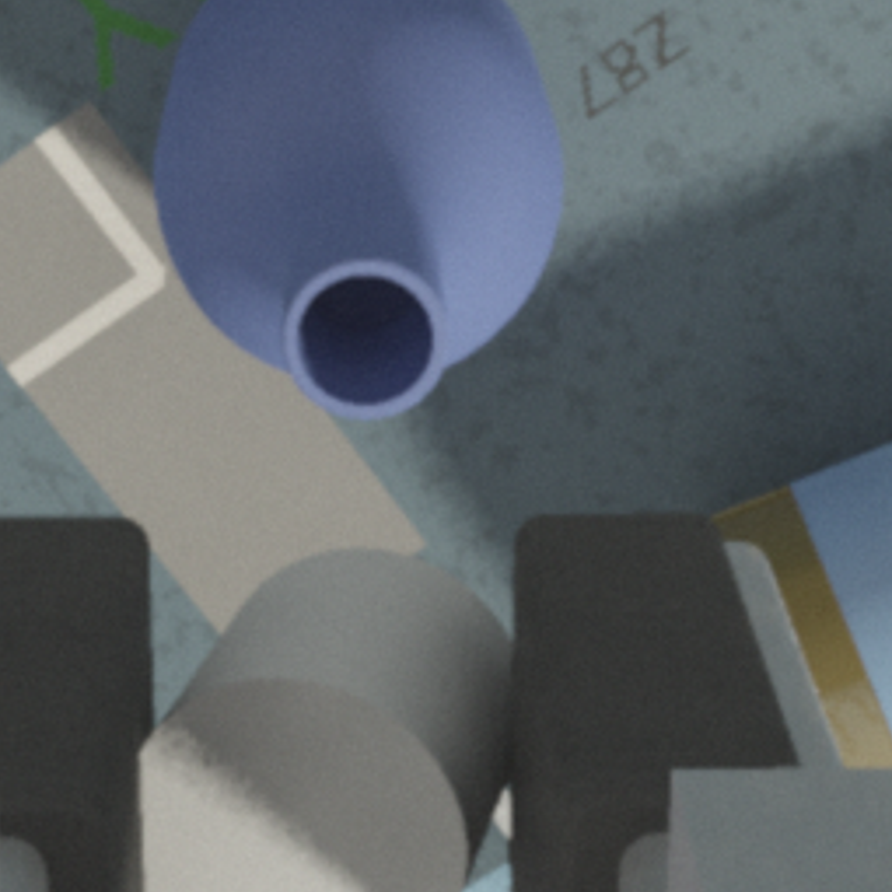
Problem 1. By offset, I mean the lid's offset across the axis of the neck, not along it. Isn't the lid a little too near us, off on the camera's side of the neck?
No

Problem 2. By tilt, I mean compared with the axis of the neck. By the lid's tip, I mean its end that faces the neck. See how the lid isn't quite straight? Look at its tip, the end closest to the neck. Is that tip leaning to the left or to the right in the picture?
Right
